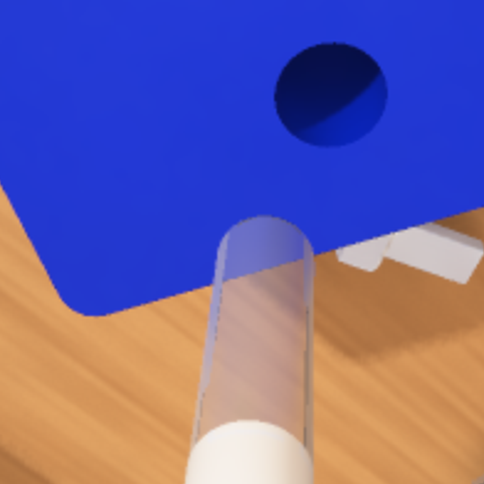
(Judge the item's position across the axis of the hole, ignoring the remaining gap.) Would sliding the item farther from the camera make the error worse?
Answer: Yes
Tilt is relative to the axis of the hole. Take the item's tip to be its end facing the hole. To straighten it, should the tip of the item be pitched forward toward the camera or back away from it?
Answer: The tip should be pitched forward toward the camera.
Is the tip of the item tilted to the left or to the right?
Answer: The tip is tilted to the right.
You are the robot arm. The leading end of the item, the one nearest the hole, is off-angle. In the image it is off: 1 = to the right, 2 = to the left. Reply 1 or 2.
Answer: 1
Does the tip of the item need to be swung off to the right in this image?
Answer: No.
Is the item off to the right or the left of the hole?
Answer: It's off to the left.
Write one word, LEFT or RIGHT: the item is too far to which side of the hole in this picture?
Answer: LEFT
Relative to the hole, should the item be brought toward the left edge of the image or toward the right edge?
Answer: It should be brought toward the right edge.
